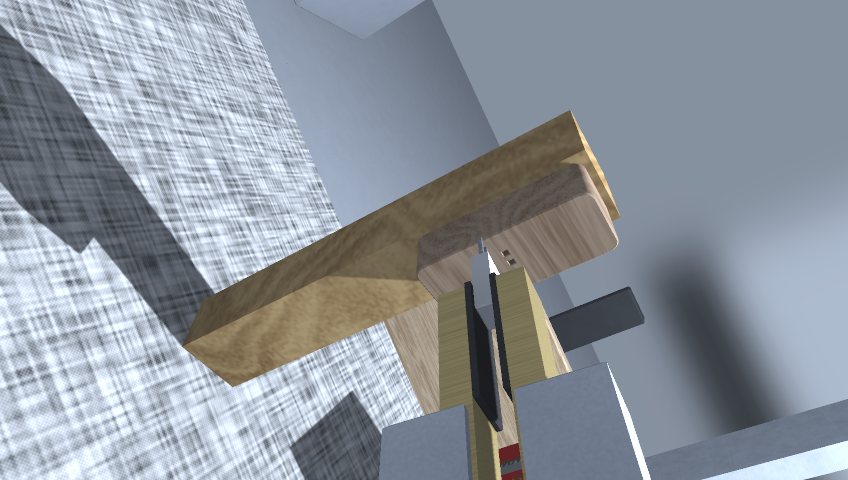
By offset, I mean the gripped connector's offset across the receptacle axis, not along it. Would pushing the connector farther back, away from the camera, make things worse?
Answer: No

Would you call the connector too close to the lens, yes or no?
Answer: Yes

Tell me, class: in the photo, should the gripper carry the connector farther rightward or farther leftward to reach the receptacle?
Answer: It should carry it farther rightward.

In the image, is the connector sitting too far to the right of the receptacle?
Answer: No

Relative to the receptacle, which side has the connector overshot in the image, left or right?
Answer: Left

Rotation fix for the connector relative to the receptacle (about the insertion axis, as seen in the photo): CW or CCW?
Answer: CCW

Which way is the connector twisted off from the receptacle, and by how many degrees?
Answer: Clockwise, 6.5°
